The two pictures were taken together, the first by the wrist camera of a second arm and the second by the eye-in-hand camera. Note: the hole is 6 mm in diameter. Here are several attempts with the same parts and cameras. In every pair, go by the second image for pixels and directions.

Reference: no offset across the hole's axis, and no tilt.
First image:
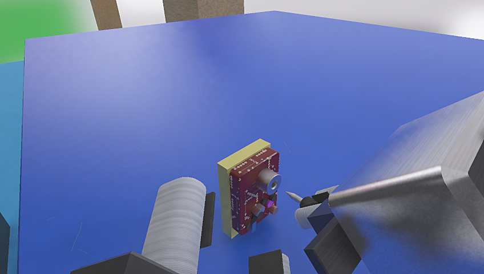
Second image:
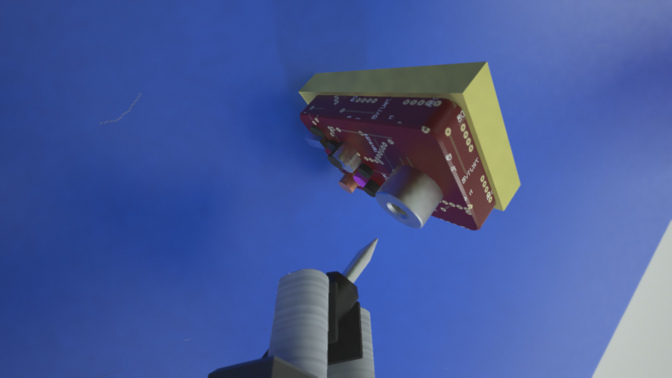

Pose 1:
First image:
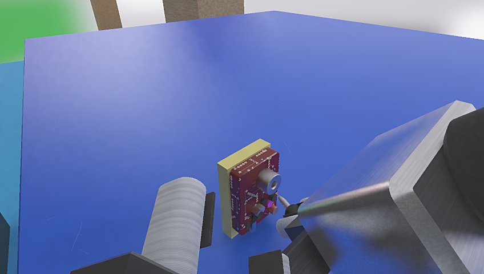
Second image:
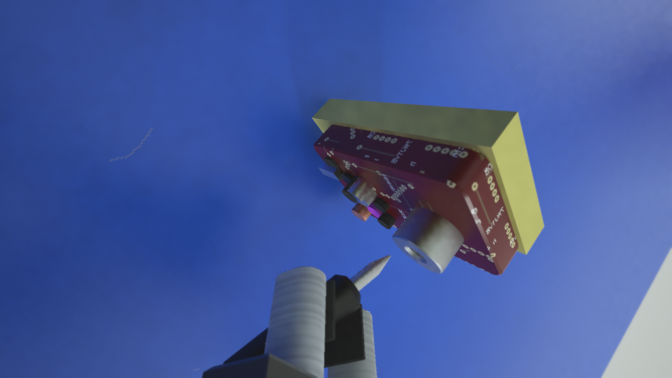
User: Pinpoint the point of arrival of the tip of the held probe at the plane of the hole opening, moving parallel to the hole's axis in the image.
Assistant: x=398, y=244

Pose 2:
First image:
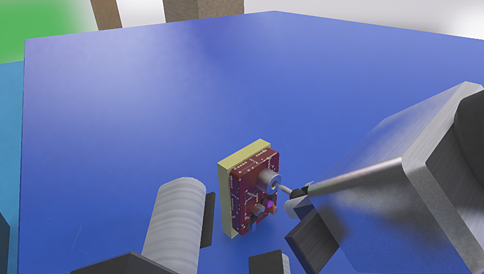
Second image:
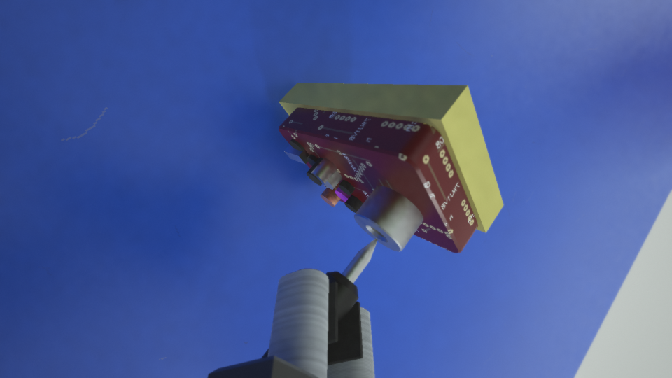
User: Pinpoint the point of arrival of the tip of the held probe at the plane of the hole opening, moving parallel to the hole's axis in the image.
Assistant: x=378, y=236
